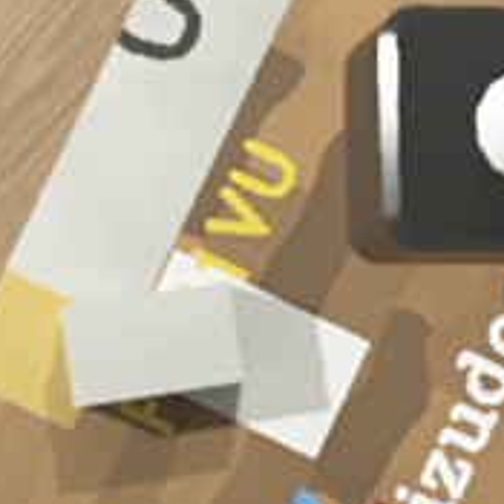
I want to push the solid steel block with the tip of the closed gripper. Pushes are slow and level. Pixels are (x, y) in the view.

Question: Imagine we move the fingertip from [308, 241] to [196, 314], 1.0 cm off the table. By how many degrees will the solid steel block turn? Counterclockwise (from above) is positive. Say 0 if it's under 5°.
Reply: 0
